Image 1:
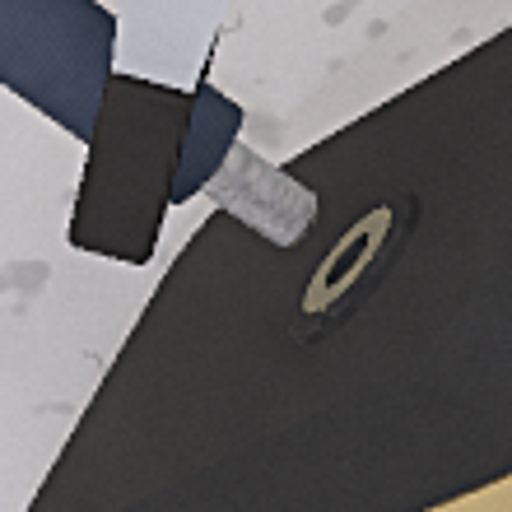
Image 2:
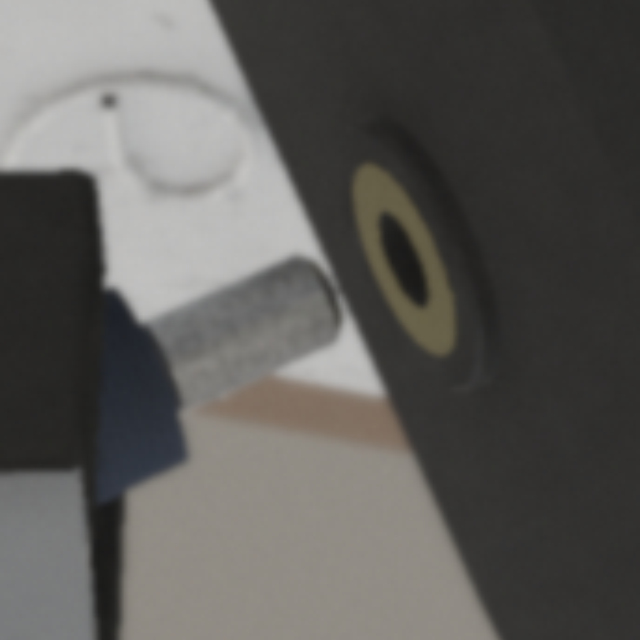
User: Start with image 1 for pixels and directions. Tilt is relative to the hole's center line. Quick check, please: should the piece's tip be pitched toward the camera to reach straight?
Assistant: Yes

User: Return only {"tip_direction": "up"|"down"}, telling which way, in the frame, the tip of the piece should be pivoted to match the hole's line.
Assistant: {"tip_direction": "down"}
